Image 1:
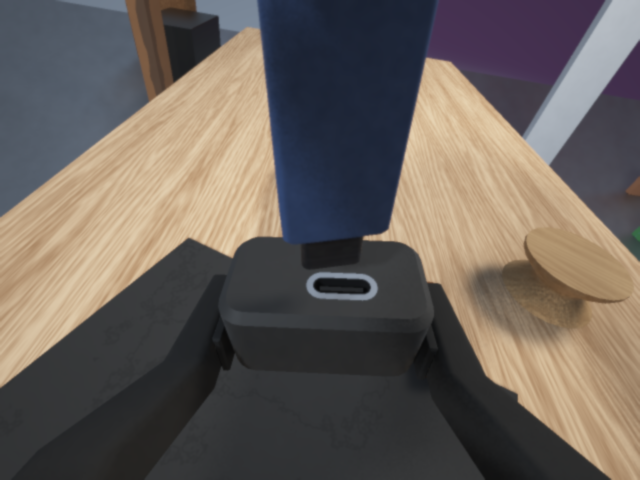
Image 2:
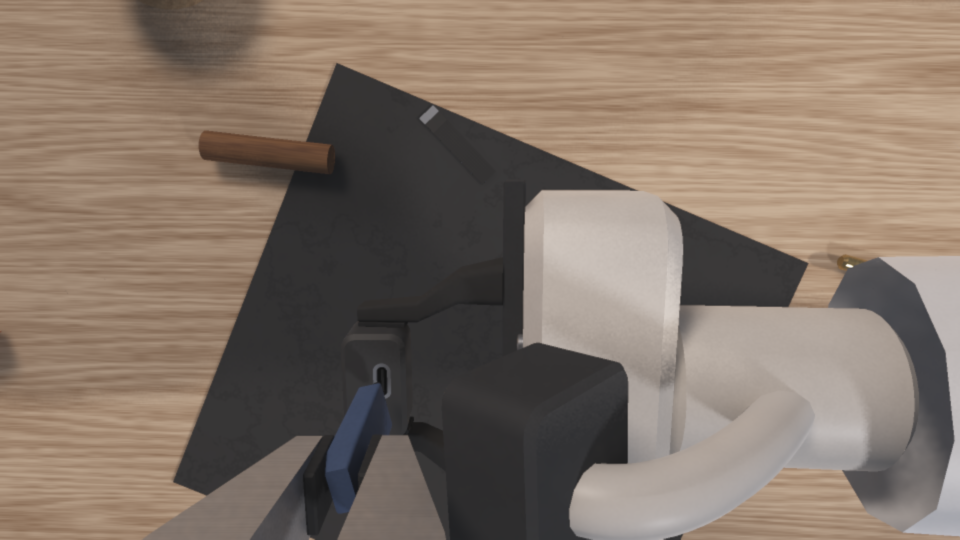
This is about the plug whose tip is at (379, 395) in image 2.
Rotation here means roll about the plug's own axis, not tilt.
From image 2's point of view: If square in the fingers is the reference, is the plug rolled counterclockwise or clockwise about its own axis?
Counterclockwise
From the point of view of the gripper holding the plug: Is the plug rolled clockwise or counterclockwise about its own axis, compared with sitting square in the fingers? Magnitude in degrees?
Counterclockwise, 13°
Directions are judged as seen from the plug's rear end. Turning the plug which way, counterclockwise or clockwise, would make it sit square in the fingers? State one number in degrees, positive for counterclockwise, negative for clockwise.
-13
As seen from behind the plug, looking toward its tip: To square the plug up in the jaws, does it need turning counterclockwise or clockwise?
Clockwise
